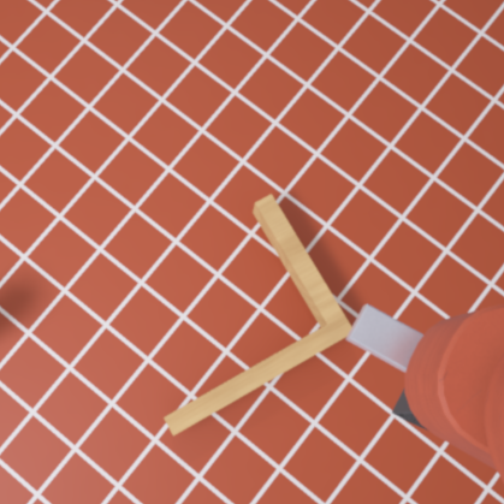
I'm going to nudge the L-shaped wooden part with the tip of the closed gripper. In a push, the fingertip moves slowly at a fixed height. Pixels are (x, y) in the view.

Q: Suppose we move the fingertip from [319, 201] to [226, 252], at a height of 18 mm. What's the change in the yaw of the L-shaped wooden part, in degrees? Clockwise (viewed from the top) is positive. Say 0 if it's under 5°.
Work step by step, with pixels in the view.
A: In the view, it goes mostly left.
The center of mass is at [274, 327].
The push's line passes above the center of mass.
Pushing left, above the center of mass, turns it counterclockwise.
Answer: -29
